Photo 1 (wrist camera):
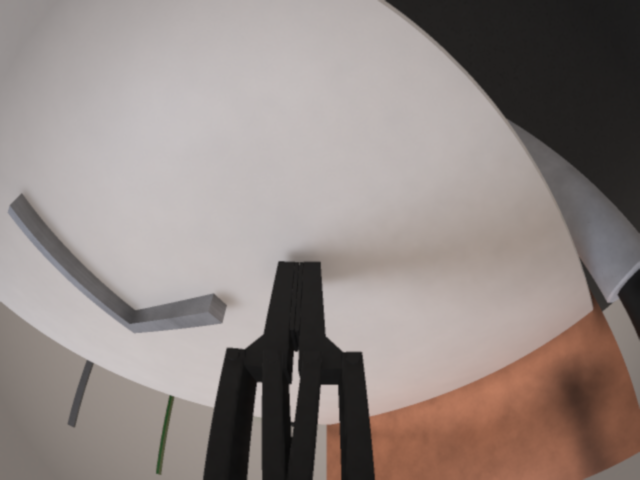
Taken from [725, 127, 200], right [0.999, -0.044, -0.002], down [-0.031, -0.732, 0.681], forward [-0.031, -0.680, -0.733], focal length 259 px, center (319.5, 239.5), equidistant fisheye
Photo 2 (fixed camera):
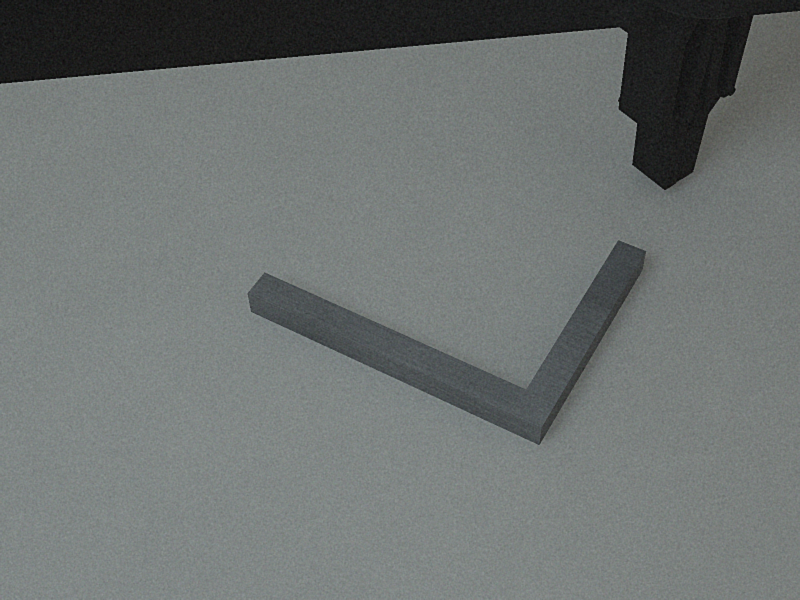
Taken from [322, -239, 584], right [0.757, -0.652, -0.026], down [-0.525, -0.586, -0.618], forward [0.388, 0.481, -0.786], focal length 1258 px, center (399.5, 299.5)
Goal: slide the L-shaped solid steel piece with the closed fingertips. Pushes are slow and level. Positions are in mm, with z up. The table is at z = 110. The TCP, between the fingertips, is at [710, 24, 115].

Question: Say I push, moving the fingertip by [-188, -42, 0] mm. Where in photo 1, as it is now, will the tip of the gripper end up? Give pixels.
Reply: [99, 302]

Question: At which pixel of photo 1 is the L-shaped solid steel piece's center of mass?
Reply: [109, 290]

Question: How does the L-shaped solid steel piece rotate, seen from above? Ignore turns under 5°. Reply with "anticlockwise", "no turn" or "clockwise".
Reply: clockwise
